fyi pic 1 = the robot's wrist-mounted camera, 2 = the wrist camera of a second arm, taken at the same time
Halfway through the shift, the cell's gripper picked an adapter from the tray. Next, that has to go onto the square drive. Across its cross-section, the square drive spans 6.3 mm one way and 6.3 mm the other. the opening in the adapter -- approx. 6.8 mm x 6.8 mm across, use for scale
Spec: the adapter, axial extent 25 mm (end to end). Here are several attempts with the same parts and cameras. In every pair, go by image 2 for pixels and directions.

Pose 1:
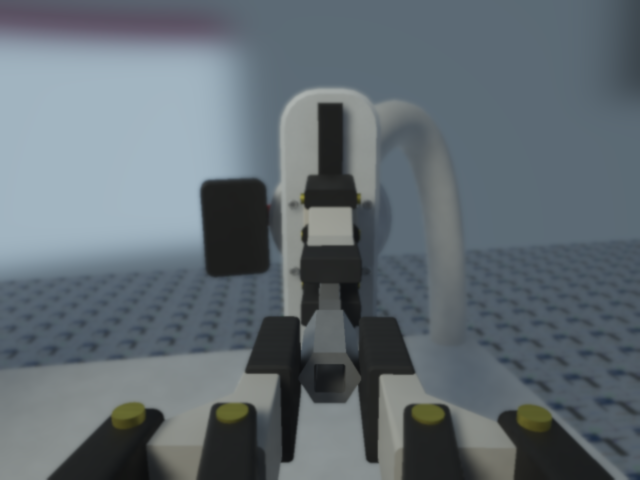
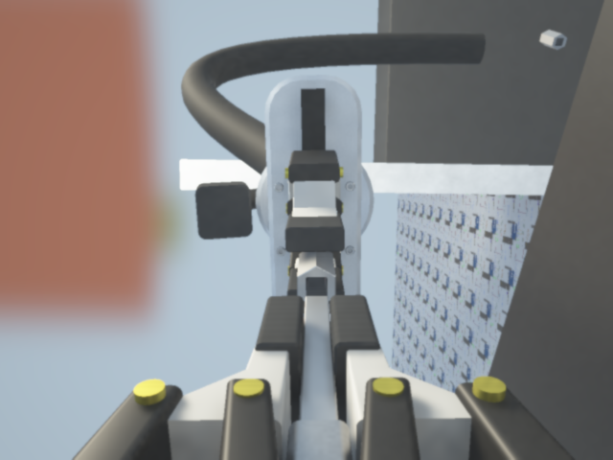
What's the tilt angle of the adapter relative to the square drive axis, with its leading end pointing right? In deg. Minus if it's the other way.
0.0
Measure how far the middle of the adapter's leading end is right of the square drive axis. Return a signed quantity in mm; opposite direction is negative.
0
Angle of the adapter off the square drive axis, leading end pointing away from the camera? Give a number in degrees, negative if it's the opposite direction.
0.0
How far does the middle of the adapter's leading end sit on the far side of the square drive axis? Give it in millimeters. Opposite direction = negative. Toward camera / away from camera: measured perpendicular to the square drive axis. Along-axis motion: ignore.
0

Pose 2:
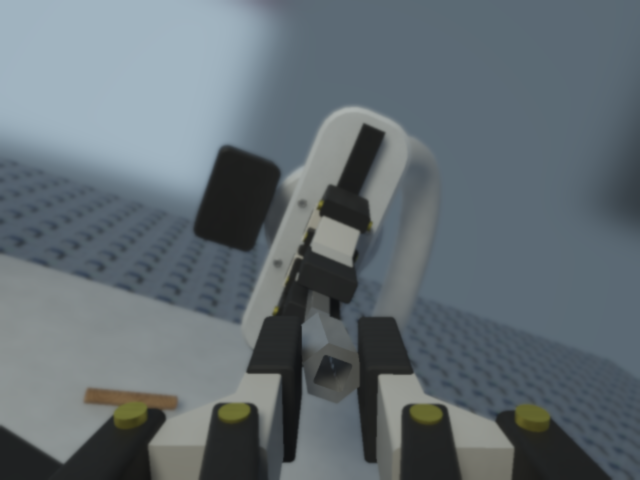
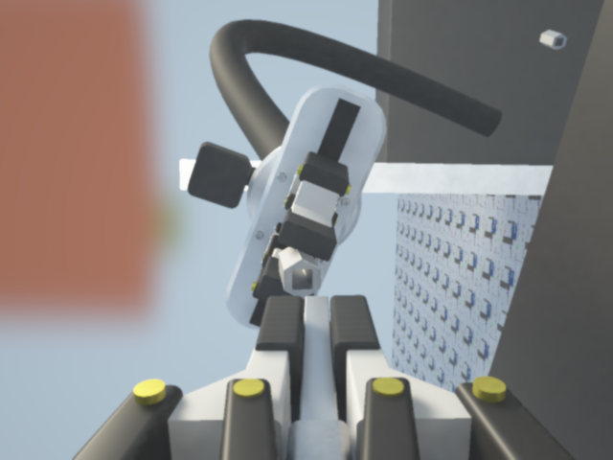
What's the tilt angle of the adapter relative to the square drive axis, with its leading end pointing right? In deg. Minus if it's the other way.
8.1
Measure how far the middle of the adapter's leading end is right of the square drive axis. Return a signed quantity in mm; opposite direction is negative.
-5
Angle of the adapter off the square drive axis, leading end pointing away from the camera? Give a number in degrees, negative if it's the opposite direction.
-4.1
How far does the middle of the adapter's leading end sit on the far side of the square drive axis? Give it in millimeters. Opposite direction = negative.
0

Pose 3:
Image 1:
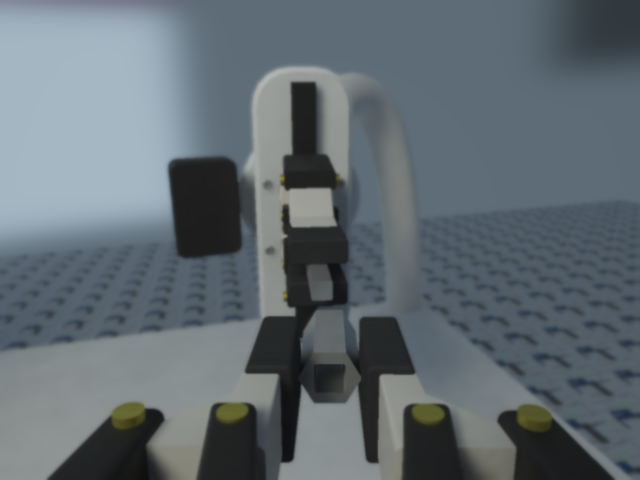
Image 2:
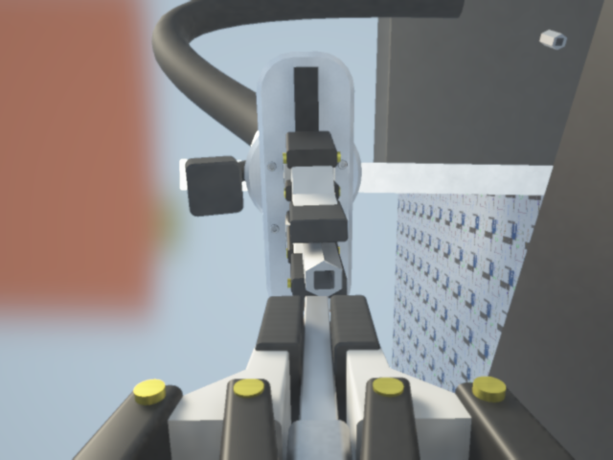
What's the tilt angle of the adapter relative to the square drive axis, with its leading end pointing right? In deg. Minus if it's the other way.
3.3
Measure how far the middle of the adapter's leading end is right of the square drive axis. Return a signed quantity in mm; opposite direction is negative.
2
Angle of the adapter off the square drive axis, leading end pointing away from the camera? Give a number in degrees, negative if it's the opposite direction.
6.3

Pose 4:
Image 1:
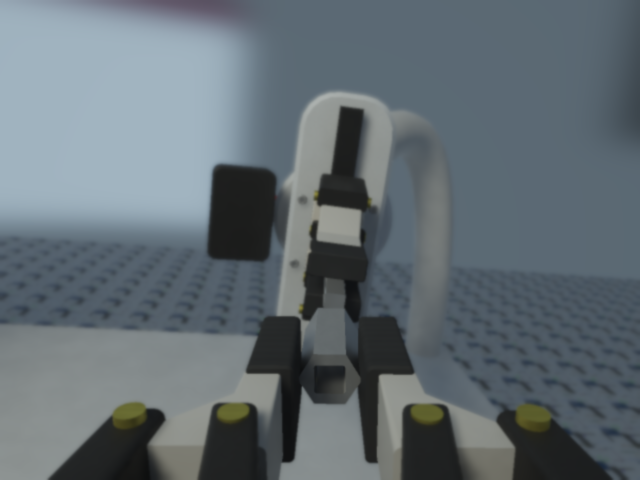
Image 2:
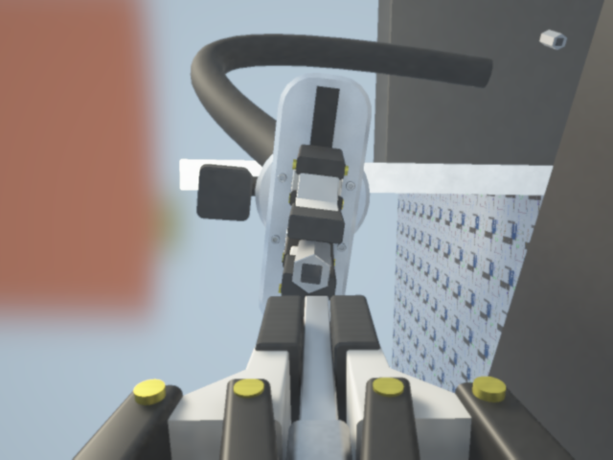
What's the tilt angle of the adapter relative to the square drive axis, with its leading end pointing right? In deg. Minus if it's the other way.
-1.8
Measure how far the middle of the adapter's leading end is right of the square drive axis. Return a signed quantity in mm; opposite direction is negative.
-2
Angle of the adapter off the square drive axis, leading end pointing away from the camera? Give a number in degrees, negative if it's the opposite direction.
0.7
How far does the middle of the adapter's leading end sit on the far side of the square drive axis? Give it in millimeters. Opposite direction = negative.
-1

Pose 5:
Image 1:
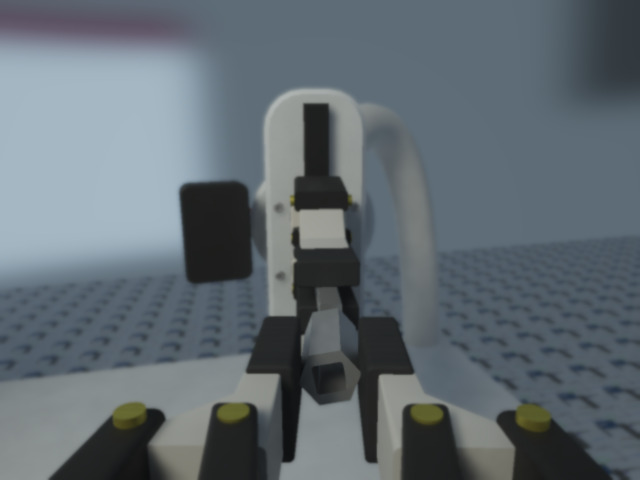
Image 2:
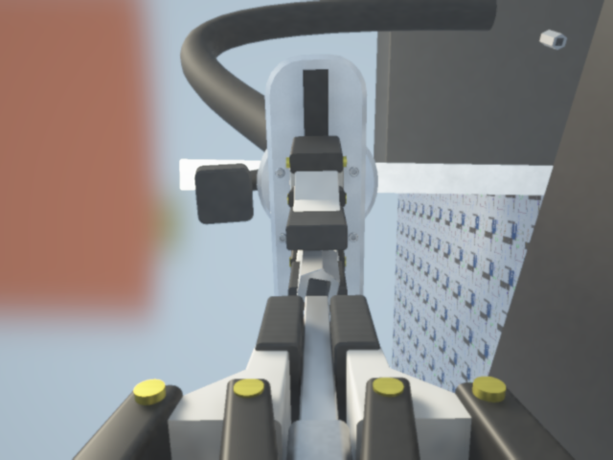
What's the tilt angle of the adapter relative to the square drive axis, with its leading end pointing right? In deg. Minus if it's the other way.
-0.5
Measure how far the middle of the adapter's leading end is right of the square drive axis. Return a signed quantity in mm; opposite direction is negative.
1
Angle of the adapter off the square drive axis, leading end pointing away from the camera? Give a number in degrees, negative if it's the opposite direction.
4.1
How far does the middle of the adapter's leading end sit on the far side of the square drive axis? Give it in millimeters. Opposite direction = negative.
-1
